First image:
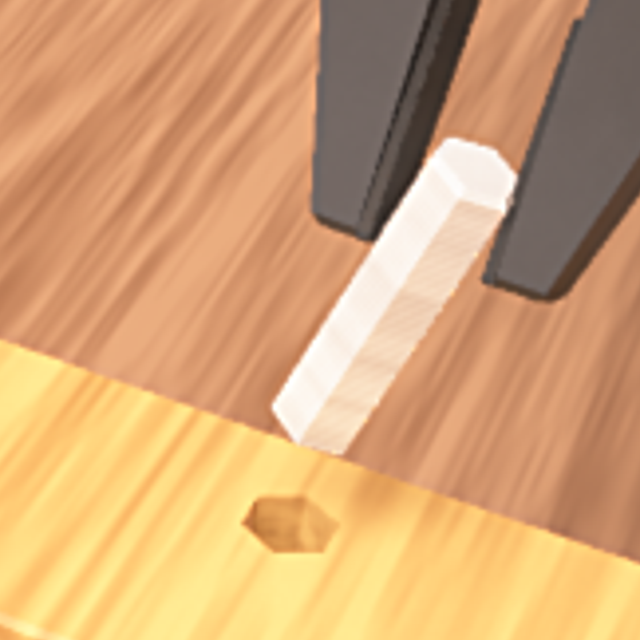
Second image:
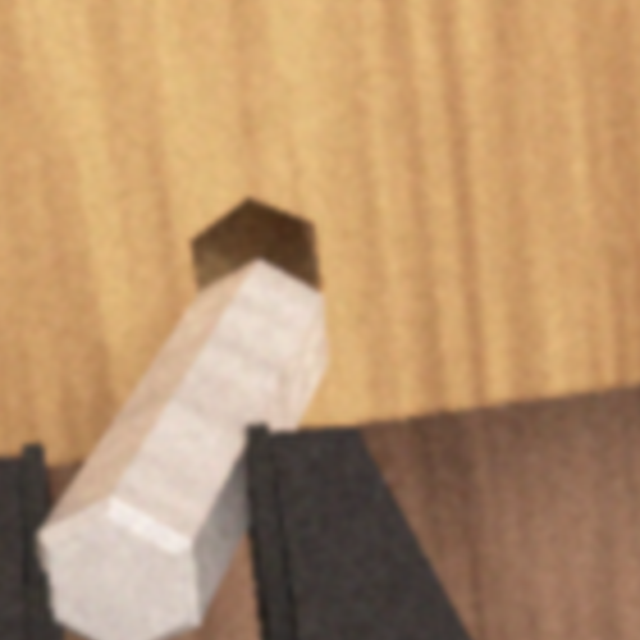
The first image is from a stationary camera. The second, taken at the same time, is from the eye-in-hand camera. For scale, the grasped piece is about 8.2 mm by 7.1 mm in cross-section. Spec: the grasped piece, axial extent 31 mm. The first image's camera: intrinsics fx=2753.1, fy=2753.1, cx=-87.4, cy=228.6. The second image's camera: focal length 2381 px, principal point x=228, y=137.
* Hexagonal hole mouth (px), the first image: x=290, y=524
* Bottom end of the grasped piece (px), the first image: x=312, y=423
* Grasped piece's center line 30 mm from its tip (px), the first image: x=475, y=176
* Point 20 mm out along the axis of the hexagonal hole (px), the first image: x=326, y=342
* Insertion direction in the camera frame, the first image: [-0.07, 0.82, 0.56]
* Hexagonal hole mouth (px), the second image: x=256, y=264
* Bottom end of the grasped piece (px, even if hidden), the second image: x=265, y=324
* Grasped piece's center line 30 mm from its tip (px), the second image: x=119, y=577
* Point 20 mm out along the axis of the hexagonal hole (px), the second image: x=286, y=392
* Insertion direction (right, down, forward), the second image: [-0.07, -0.29, 0.96]
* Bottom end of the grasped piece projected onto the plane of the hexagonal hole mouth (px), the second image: x=248, y=253
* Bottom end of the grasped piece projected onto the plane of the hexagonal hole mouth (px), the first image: x=291, y=530
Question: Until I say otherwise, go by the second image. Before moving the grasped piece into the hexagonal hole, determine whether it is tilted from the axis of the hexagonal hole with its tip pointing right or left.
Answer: Right
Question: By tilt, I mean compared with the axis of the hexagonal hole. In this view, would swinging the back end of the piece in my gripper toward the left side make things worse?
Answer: Yes
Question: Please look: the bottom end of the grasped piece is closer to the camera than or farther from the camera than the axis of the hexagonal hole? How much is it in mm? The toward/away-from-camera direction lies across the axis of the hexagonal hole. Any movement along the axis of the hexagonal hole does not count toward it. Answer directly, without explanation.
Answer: Closer, 0.9 mm
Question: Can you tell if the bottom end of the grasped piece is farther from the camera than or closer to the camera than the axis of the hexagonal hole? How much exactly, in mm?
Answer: Closer, 0.9 mm
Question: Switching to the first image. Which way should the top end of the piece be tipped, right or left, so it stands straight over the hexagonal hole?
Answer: It should be tipped left.
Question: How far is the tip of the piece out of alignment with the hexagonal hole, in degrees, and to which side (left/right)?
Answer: 17 degrees, left
